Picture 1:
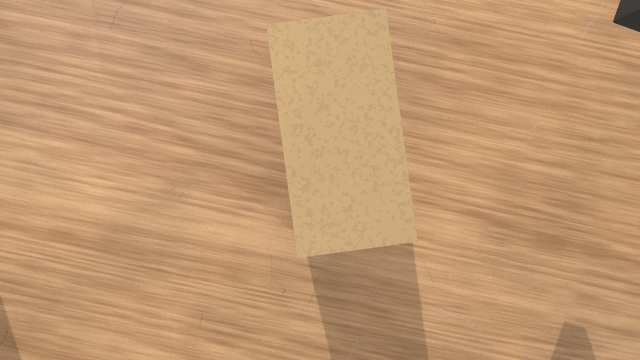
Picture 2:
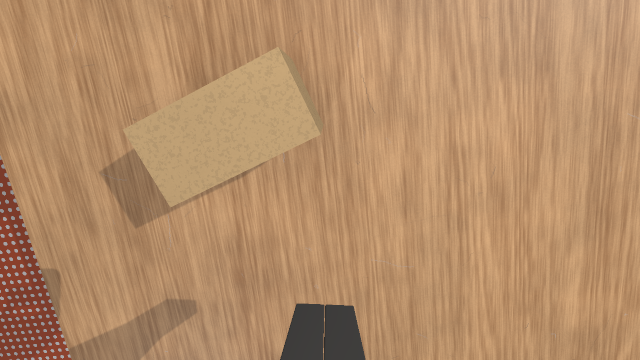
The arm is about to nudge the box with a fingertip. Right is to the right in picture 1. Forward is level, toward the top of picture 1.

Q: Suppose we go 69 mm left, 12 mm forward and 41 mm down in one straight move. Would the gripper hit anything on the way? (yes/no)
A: no
